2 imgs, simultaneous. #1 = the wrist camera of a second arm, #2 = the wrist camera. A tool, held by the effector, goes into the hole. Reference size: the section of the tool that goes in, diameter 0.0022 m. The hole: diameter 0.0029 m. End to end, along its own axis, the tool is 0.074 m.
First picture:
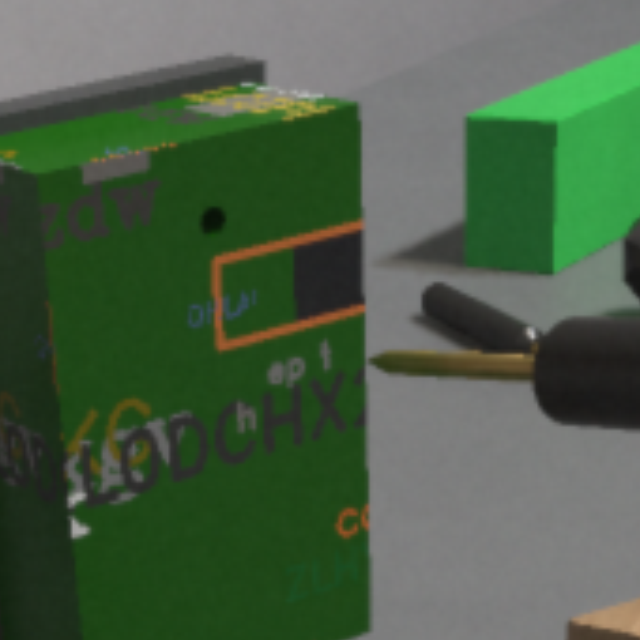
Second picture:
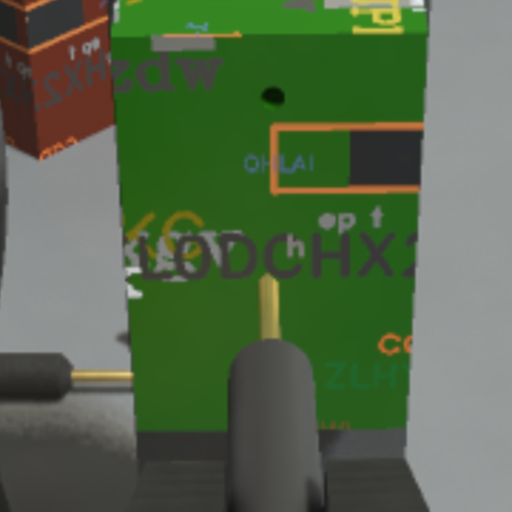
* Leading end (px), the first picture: (368, 360)
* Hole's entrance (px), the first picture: (212, 221)
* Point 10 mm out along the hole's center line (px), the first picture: (271, 238)
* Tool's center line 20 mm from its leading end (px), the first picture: (517, 368)
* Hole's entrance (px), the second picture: (272, 97)
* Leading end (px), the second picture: (267, 274)
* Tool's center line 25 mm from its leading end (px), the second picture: (270, 370)
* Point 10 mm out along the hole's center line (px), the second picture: (273, 138)
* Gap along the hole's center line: 26 mm
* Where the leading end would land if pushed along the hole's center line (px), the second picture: (265, 159)
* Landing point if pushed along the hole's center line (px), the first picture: (210, 305)
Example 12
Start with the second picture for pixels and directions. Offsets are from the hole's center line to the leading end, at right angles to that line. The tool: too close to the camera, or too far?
Too far
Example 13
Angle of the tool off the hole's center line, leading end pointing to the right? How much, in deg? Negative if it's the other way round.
-1
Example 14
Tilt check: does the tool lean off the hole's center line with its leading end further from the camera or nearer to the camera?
Further
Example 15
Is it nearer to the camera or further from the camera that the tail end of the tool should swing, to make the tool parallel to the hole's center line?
Further
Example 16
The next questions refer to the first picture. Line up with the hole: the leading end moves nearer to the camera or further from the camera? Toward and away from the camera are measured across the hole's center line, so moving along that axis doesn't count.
Nearer
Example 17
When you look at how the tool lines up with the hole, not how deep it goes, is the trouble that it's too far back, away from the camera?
Yes
